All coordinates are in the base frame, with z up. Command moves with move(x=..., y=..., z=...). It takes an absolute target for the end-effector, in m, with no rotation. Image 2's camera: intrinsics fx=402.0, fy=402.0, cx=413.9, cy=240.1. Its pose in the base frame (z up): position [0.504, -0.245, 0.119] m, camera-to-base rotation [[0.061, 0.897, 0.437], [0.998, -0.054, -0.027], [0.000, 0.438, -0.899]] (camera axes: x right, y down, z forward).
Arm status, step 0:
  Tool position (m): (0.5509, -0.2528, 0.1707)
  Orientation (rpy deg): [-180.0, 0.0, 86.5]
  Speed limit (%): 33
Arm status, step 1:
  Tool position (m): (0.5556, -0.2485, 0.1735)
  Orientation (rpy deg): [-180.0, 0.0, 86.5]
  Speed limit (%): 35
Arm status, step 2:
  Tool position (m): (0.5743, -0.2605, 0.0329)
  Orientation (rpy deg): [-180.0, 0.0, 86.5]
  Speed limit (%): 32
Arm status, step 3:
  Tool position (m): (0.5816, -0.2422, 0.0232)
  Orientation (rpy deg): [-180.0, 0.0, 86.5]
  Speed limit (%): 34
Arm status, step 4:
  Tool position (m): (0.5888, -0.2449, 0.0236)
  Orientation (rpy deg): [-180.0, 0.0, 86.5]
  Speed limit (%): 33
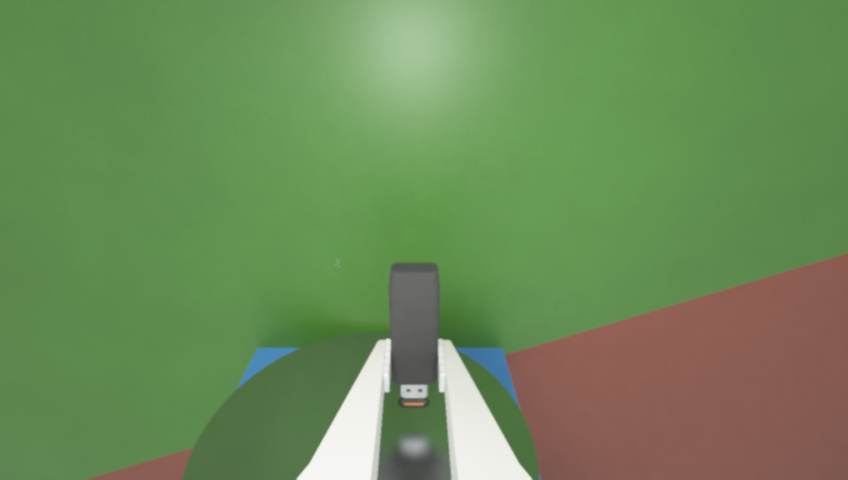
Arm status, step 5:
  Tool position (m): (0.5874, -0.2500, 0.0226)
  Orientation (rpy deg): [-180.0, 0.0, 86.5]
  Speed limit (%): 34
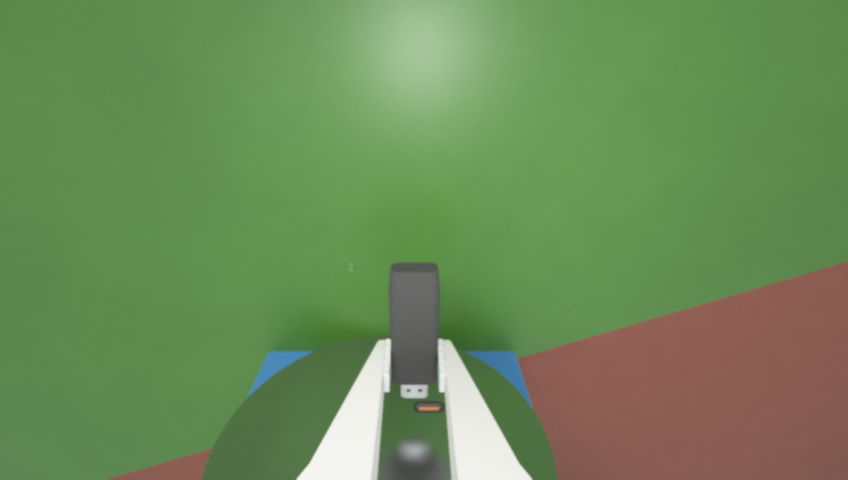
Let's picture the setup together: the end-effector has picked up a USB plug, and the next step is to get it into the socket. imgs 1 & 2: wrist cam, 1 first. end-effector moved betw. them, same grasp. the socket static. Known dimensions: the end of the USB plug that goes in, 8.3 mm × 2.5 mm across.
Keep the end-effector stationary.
move(x=0.5874, y=-0.2500, z=0.0226)
